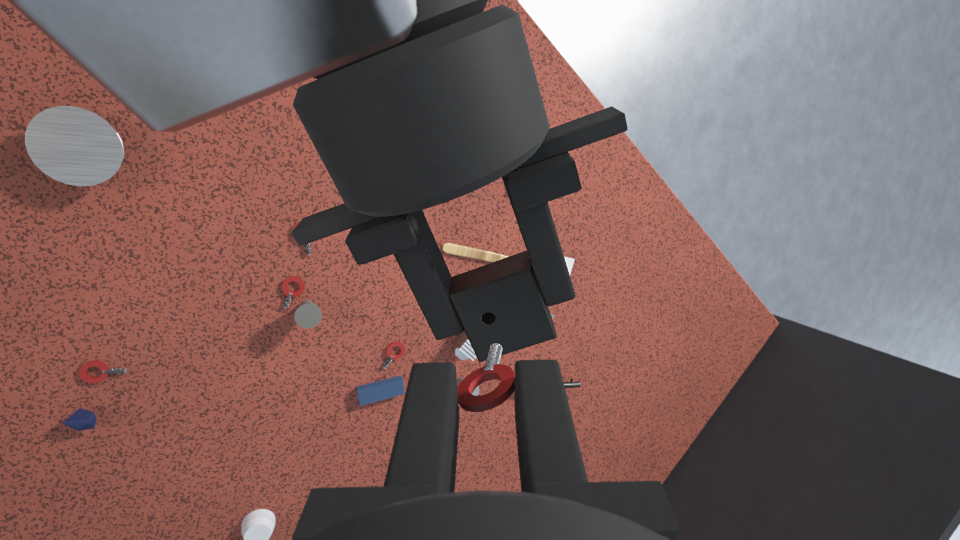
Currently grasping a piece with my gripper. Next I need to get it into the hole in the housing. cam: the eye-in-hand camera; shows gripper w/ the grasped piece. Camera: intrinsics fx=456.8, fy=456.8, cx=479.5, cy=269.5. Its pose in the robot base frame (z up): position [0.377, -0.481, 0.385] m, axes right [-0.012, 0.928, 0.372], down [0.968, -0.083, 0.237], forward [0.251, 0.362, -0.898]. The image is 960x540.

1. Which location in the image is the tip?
(496, 348)

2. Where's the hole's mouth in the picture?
(488, 318)

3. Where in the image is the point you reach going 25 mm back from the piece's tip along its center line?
(482, 403)

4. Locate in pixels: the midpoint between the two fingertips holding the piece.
(486, 391)

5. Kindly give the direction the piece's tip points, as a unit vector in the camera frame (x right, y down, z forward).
[0.18, -0.41, 0.89]

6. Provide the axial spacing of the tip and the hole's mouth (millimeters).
29 mm

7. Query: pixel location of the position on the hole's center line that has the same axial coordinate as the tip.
(489, 365)

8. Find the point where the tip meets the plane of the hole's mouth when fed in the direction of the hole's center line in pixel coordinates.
(494, 303)

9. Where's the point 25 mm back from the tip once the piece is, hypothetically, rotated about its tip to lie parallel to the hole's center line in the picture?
(498, 403)

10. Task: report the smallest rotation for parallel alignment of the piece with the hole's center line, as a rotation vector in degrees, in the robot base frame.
[-10, -2, 1]

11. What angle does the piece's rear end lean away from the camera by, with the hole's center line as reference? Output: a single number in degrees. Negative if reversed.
1

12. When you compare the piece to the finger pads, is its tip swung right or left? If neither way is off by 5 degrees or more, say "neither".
Right

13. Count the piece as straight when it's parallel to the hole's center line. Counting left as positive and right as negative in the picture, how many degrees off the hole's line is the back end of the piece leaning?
10°

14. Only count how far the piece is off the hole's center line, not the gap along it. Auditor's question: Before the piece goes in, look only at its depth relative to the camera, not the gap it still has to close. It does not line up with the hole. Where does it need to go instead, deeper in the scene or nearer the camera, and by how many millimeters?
Deeper in the scene, 6 mm

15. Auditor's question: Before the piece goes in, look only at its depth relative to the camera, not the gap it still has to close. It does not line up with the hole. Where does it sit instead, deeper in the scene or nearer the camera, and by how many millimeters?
Nearer the camera, 6 mm

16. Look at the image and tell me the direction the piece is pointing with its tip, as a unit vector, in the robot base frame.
[-0.18, 0.52, -0.83]

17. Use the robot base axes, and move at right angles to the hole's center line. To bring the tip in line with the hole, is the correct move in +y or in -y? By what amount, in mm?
-y, 1 mm
